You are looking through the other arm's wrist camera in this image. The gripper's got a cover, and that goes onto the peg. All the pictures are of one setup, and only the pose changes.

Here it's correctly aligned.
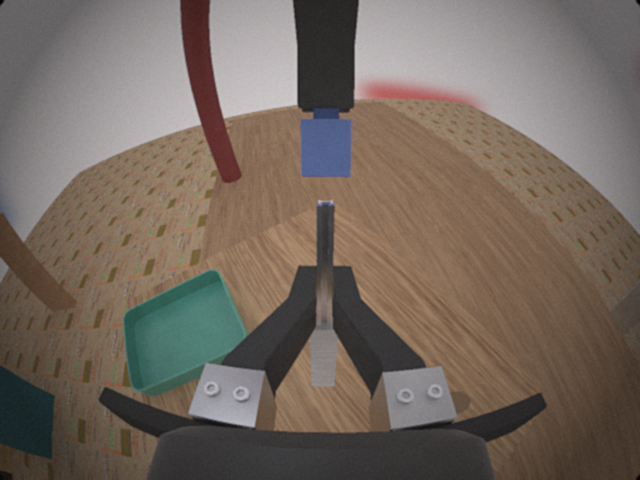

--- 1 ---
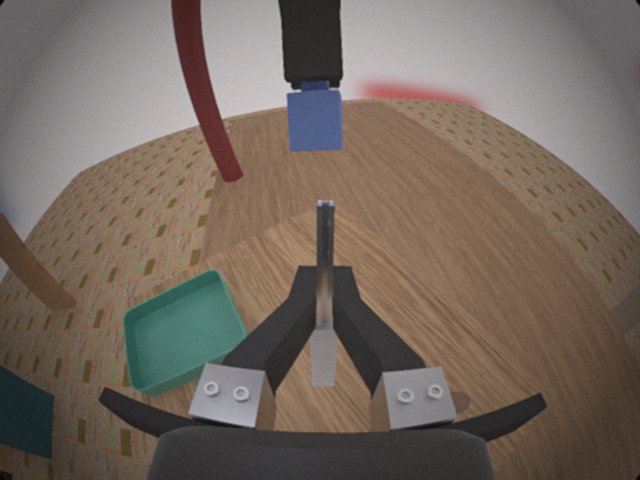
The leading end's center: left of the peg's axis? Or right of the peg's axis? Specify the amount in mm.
3 mm left
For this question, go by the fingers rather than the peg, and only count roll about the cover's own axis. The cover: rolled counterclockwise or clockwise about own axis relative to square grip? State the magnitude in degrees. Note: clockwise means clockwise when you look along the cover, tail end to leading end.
7 deg clockwise
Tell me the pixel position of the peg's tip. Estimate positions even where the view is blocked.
(325, 201)

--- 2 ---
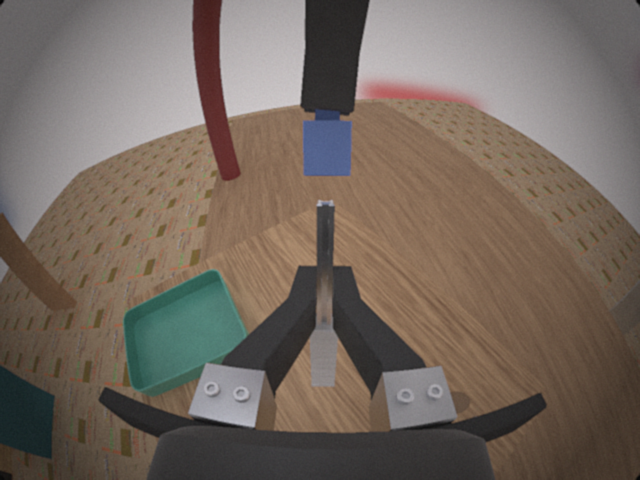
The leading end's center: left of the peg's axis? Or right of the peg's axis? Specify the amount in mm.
0 mm
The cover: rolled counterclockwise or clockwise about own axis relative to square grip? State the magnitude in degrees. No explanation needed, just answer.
0 deg
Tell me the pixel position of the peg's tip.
(325, 201)

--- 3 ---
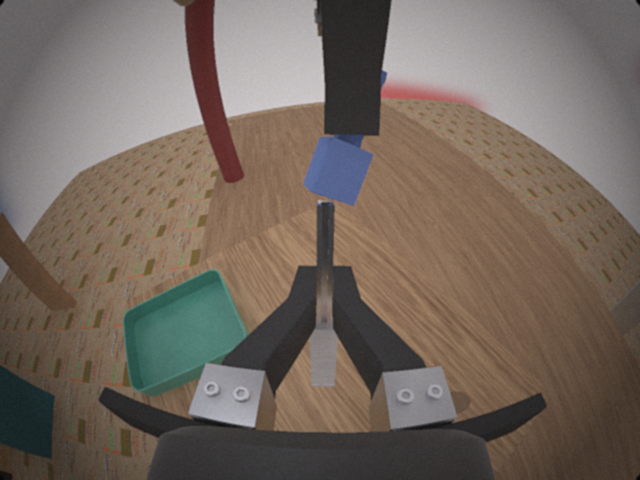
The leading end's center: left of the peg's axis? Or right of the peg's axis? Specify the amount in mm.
1 mm right
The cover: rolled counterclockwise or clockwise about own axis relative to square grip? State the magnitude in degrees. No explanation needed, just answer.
14 deg counterclockwise
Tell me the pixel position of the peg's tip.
(325, 201)

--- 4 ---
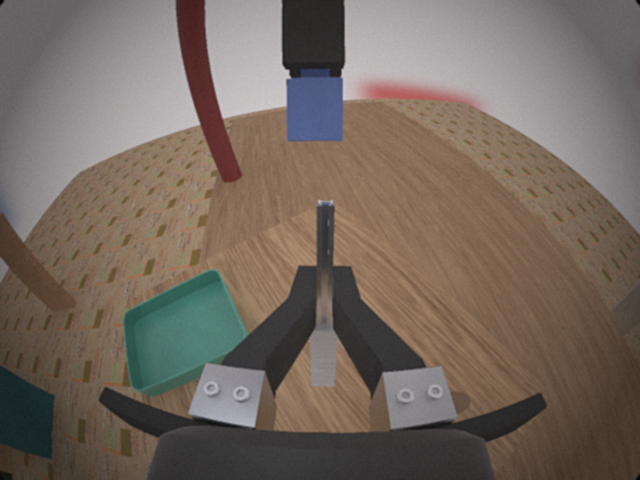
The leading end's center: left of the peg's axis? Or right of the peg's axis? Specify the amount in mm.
3 mm left
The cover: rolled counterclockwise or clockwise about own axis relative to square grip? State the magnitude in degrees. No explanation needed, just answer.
0 deg
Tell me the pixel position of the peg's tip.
(325, 201)

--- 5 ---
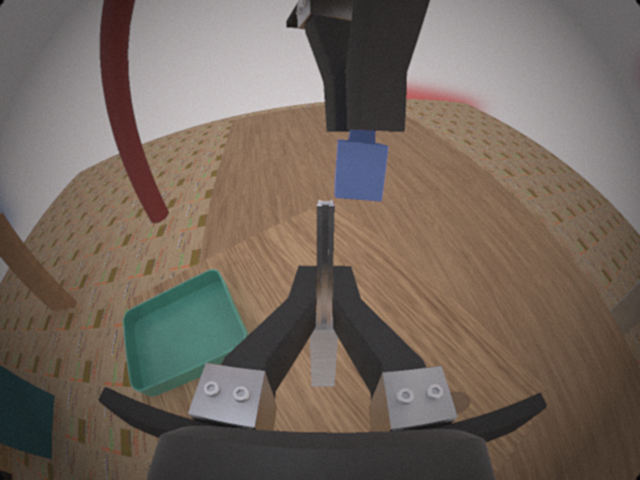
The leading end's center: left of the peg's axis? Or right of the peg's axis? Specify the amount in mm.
12 mm right
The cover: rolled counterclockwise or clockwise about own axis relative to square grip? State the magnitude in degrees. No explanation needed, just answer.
24 deg clockwise
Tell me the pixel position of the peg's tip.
(325, 201)

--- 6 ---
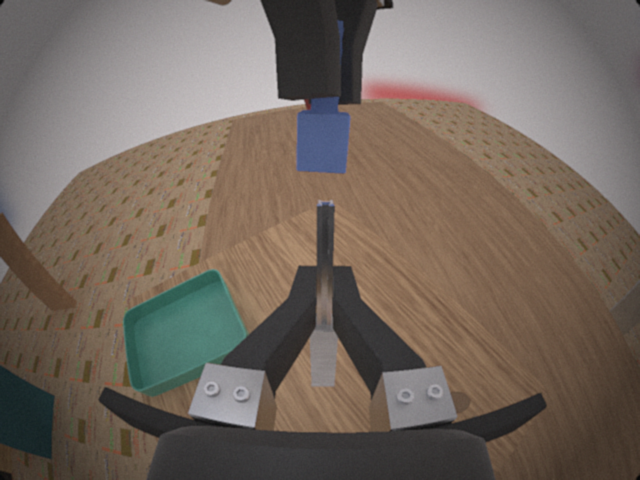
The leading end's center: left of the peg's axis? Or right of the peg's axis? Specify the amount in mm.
1 mm left
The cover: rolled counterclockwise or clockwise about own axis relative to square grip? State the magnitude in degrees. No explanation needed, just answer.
28 deg counterclockwise
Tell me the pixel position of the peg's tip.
(325, 201)

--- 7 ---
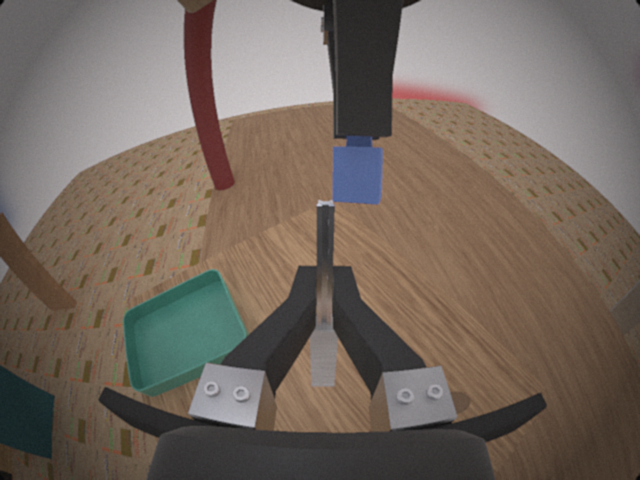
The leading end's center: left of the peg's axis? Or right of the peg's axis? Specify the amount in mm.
12 mm right
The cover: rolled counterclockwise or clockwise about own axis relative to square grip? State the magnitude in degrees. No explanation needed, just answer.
17 deg clockwise
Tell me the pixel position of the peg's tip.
(325, 201)
